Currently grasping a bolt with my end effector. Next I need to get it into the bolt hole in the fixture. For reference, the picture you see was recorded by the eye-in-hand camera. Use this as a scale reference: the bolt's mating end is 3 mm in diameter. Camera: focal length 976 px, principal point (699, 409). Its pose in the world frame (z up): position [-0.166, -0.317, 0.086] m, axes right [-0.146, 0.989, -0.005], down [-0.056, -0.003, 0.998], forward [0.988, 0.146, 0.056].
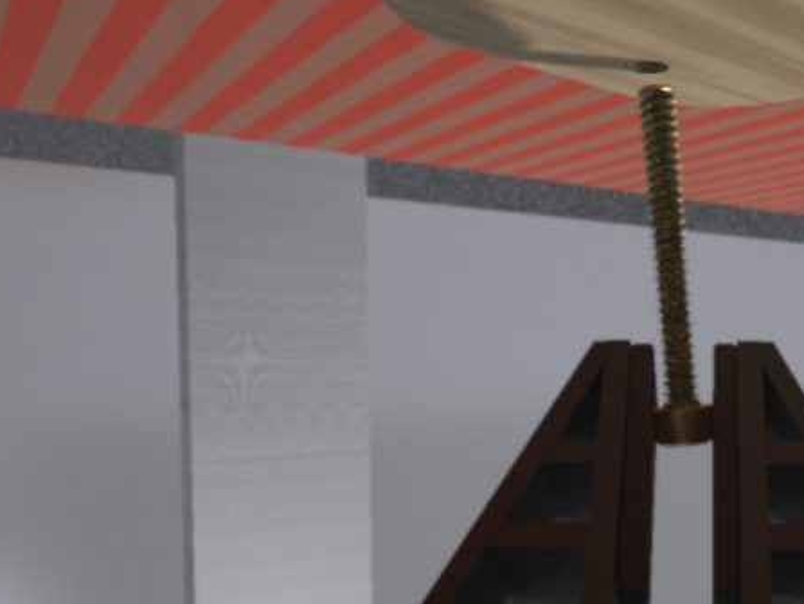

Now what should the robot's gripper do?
Tilt the bolt's rear end 5.0° left and 2.3° towards the camera, pivoting on its leading end. Shift the bolt 0.7 mm left. Then guide it straight in.
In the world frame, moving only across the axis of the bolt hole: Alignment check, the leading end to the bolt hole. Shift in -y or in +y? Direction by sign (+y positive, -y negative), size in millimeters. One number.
-0.7
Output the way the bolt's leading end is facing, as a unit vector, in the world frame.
[-0.03, -0.09, -1.00]
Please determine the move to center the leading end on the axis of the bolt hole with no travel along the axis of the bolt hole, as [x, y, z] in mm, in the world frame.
[0.2, -0.7, 0.0]
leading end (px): (656, 88)
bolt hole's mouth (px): (647, 67)
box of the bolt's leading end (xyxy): [636, 83, 675, 93]
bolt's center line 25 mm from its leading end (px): (683, 419)
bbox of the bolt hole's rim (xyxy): [624, 60, 669, 73]
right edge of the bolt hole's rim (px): (669, 67)
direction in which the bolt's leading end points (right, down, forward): [-0.08, -0.99, -0.10]
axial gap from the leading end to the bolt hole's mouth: 1.6 mm
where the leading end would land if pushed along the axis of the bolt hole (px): (656, 67)
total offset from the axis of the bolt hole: 0.7 mm
